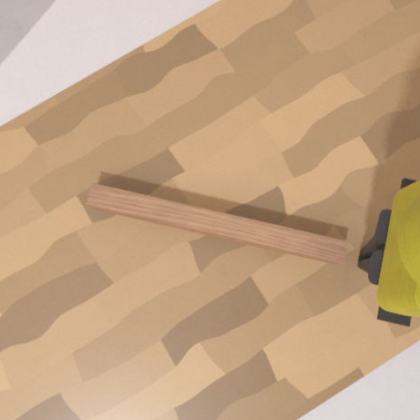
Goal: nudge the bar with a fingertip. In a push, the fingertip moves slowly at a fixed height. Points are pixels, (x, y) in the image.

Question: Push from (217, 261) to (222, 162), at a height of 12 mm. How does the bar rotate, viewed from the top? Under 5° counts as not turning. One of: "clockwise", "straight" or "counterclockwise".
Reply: counterclockwise
